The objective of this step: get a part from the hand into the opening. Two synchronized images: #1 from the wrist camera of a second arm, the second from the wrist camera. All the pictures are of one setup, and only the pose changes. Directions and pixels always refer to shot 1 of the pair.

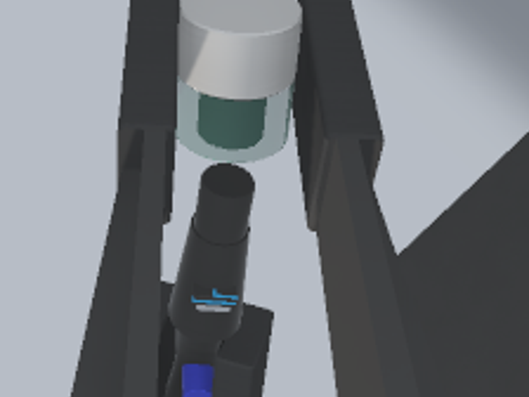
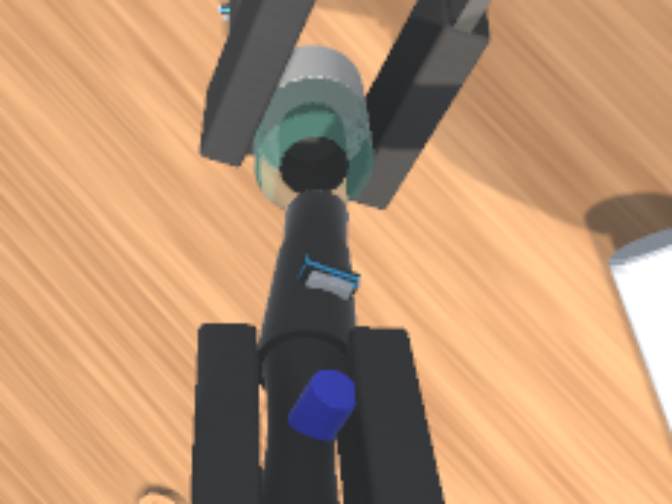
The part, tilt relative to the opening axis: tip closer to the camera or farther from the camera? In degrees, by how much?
closer, 4°
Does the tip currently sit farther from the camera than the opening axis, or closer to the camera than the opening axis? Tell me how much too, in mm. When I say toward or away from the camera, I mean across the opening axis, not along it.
farther, 1 mm
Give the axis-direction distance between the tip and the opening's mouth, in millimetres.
12 mm

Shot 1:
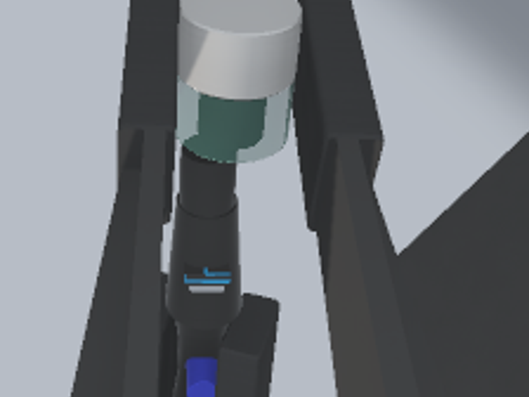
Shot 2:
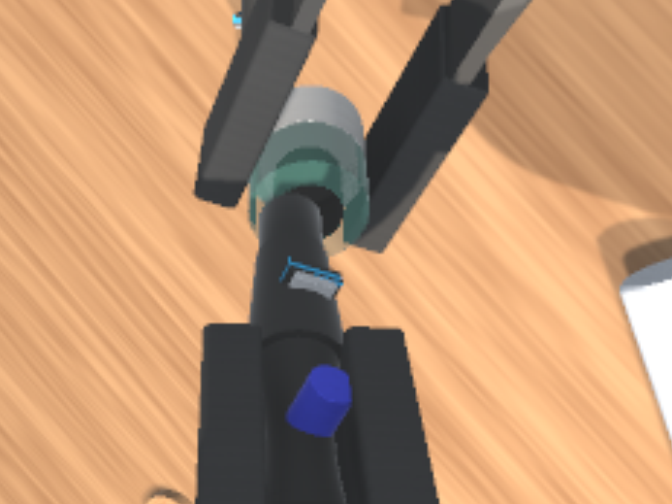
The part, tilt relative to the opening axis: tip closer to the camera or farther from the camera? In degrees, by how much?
0°
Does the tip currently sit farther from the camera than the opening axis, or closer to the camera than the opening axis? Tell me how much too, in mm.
closer, 1 mm
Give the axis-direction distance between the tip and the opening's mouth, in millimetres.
3 mm

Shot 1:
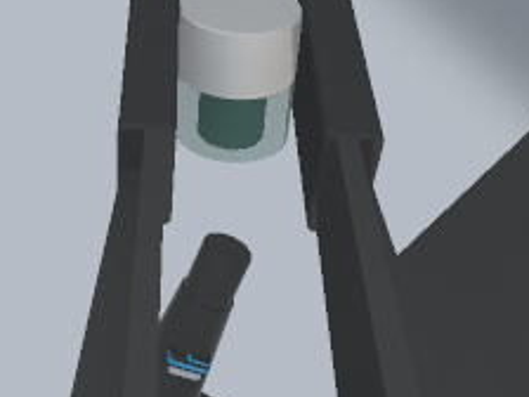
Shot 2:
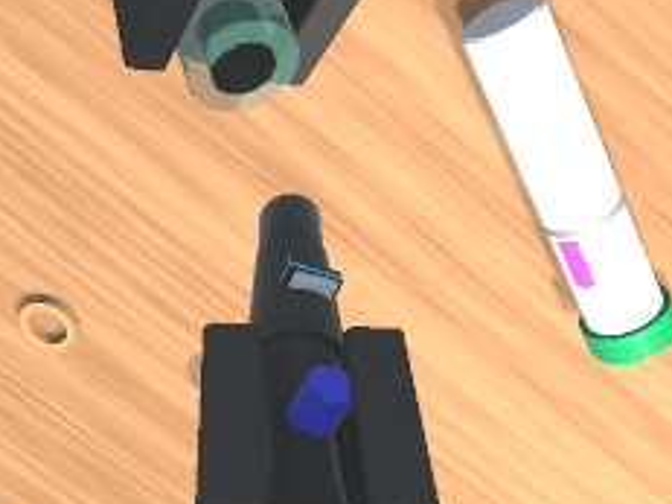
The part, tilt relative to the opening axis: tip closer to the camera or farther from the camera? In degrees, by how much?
farther, 11°
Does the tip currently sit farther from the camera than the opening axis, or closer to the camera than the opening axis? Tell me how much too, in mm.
farther, 5 mm
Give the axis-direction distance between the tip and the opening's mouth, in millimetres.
30 mm
